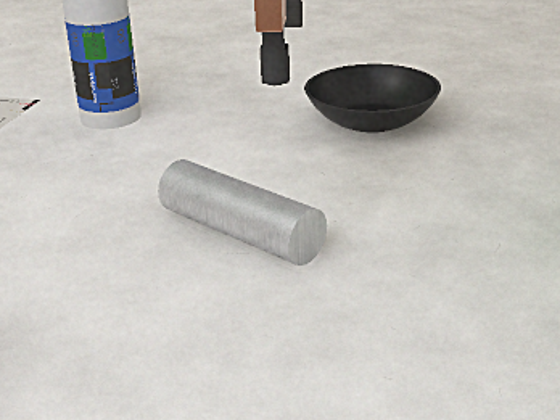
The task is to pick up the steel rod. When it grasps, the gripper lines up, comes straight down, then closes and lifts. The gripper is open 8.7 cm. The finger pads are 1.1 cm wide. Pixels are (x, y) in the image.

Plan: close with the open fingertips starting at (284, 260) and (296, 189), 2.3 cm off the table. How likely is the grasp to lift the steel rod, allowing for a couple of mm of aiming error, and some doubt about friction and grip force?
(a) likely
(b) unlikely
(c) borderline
b
